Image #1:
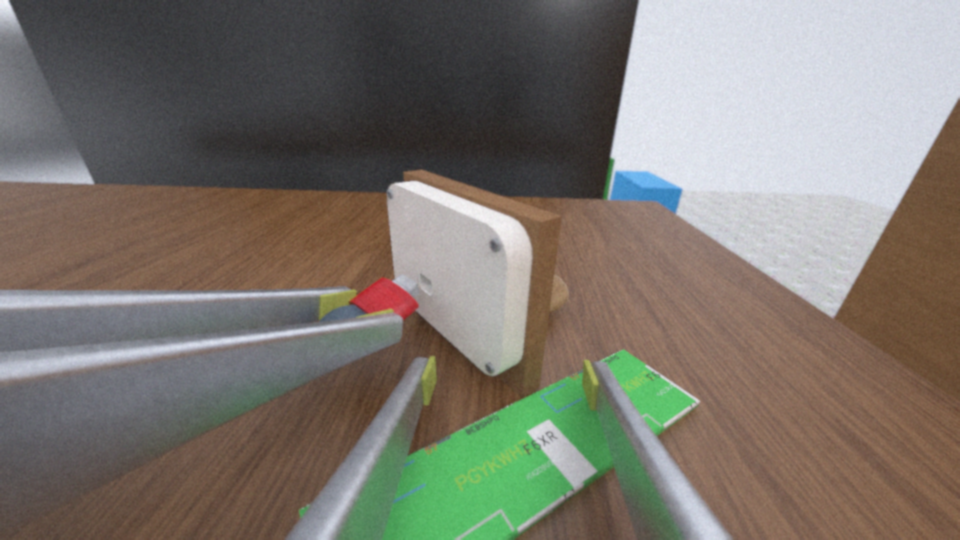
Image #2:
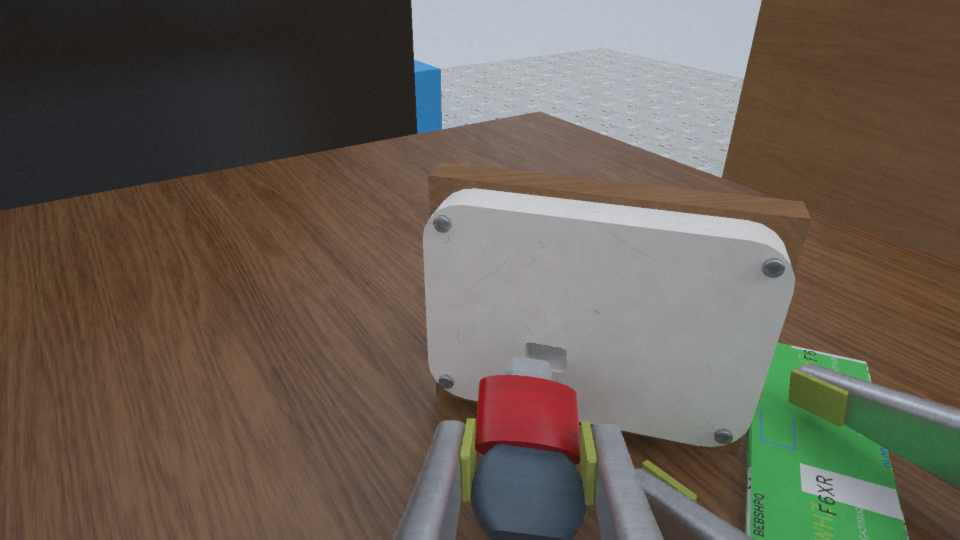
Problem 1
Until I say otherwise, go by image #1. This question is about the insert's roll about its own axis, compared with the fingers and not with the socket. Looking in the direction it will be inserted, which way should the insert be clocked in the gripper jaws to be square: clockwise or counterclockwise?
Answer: Counterclockwise

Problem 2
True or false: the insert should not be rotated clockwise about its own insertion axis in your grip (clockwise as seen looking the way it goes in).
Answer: True

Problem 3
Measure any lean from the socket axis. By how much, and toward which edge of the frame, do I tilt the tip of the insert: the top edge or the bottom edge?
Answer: 19° toward the bottom edge

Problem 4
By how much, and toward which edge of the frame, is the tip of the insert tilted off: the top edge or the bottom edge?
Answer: 19° toward the top edge

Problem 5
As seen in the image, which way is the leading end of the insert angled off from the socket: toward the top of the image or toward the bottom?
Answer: top

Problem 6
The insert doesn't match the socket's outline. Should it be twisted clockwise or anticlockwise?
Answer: anticlockwise

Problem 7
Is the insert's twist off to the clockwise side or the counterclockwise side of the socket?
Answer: clockwise

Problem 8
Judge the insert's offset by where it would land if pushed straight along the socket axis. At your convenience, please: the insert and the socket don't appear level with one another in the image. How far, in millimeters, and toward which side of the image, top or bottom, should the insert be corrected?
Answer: Toward the bottom, 2.4 mm

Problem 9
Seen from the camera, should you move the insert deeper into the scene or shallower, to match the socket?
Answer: Shallower

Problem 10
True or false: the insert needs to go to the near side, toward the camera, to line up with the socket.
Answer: True

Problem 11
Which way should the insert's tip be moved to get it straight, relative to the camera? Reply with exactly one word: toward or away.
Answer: toward

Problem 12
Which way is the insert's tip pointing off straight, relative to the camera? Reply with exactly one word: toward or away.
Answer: away

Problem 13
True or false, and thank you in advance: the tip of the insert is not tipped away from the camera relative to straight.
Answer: False
